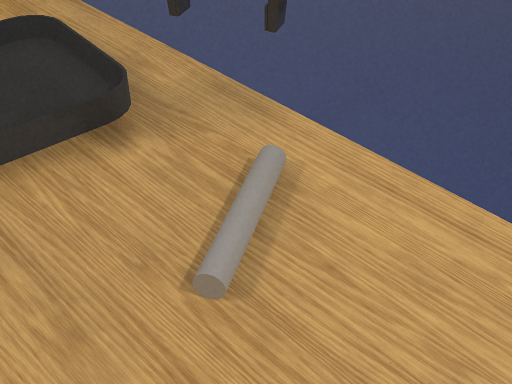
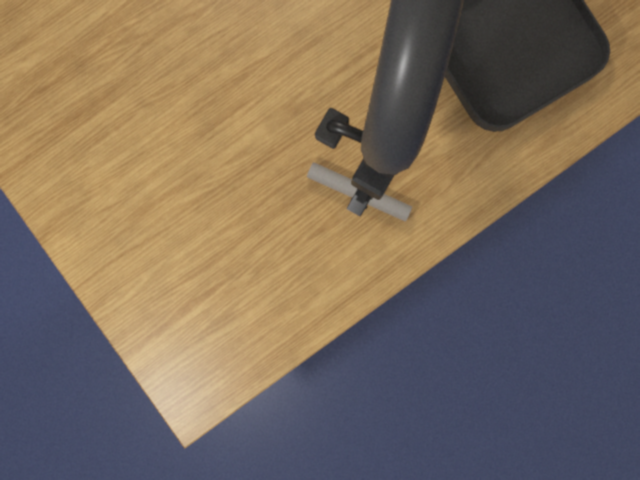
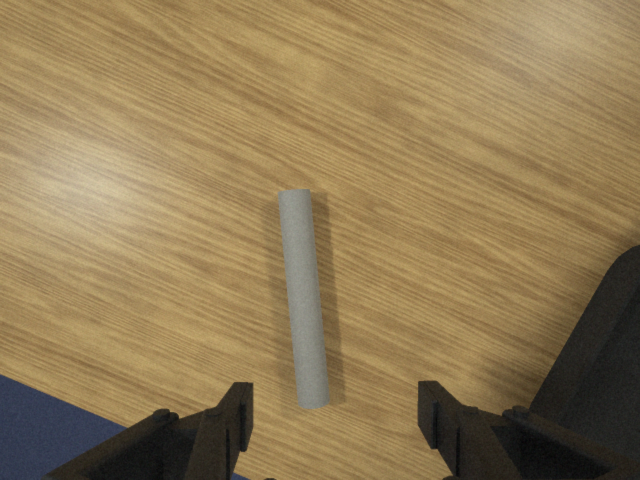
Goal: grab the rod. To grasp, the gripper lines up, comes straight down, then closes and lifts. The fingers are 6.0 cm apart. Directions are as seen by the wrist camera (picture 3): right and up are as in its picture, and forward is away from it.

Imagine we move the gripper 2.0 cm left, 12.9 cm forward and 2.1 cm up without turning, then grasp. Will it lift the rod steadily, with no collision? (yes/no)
no

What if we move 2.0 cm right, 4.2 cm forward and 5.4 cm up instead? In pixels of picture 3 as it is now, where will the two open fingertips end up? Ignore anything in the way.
[311, 253] and [438, 253]

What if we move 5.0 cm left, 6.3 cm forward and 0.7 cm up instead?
[178, 341] and [292, 340]

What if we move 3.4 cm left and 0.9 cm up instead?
[159, 379] and [324, 378]
